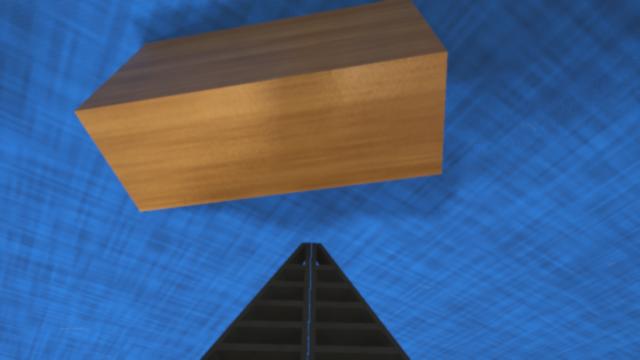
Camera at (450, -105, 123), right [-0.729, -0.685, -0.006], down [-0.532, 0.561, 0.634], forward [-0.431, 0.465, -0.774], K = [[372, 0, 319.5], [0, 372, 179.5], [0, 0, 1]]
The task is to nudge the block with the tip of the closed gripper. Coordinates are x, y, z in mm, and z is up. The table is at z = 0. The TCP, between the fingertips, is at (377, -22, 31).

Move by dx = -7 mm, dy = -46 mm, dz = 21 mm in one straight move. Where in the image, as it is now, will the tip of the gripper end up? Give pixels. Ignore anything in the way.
(434, 241)

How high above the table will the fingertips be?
52 mm

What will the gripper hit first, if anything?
Nothing

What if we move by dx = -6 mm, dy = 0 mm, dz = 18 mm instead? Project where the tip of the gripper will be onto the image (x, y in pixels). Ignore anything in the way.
(321, 298)

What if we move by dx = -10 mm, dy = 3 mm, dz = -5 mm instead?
(323, 255)

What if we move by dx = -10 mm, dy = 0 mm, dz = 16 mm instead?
(331, 297)

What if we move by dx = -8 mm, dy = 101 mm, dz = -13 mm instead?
(197, 326)

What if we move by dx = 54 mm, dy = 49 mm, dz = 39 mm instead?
(63, 349)

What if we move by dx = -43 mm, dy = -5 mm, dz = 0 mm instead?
(394, 291)
